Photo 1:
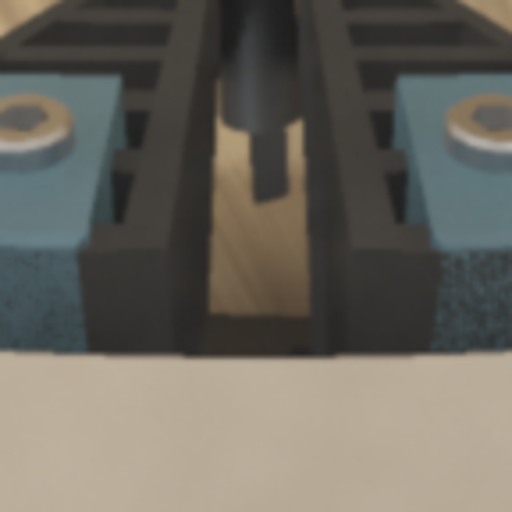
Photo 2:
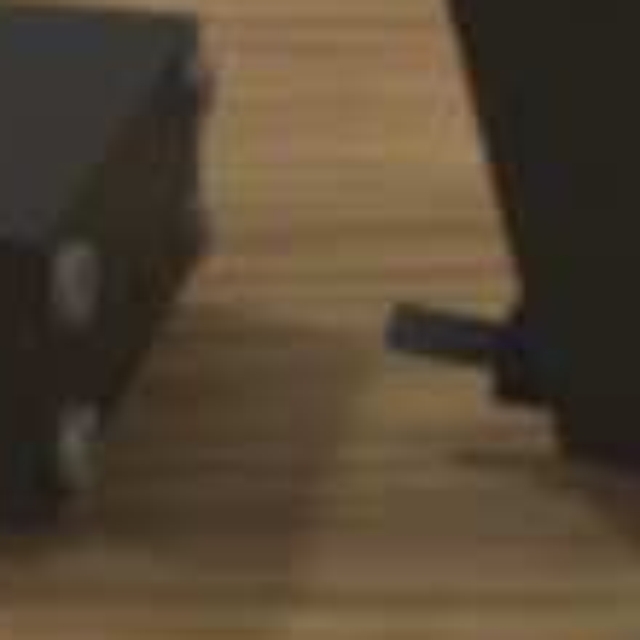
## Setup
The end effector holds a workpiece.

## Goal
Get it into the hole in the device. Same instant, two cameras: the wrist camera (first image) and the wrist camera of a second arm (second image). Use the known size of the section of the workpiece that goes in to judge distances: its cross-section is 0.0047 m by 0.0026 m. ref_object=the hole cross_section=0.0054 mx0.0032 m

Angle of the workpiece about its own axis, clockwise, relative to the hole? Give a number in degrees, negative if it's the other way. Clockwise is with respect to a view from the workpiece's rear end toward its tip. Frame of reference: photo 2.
-36
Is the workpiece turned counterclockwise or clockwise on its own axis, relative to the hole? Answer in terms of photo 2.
counterclockwise
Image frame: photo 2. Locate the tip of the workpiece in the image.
(387,329)
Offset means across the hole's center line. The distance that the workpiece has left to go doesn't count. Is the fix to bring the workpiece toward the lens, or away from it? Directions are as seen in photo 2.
Toward the lens, 2.8 mm.
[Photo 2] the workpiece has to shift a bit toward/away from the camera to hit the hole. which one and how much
toward, 2.8 mm
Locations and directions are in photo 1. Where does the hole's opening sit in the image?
(304,354)
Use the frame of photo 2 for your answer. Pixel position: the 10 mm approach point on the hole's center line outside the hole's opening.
(243,305)
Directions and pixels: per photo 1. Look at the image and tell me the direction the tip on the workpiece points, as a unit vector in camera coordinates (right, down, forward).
[0.05, 0.94, 0.33]
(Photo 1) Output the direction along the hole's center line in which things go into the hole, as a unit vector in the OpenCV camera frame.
[0.13, 0.92, 0.37]
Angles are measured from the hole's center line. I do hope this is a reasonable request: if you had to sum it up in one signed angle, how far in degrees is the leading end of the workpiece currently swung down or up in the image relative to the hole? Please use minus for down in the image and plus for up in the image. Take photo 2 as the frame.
+5°
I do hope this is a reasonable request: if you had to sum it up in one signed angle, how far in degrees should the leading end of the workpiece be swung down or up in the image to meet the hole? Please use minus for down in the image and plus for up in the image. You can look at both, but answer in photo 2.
-5°
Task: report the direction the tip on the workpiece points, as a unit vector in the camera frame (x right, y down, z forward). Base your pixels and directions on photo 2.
[-0.96, -0.22, 0.15]
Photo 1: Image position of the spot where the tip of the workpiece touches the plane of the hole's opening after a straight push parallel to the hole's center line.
(290,344)
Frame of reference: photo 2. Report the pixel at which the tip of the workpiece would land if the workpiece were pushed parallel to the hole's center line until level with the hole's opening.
(143,304)
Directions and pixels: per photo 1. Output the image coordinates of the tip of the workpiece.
(267,197)
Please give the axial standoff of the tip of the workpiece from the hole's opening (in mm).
23.4
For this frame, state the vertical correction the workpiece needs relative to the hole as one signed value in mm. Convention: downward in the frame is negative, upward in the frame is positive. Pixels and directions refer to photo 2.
+0.8 mm
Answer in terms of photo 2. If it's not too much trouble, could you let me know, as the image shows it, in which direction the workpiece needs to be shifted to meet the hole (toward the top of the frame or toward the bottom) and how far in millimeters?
Toward the top of the frame, 0.8 mm
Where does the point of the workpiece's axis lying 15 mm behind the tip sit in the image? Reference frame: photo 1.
(261,83)
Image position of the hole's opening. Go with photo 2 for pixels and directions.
(137,294)
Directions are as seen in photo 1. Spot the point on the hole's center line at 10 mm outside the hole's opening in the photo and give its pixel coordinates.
(295,294)
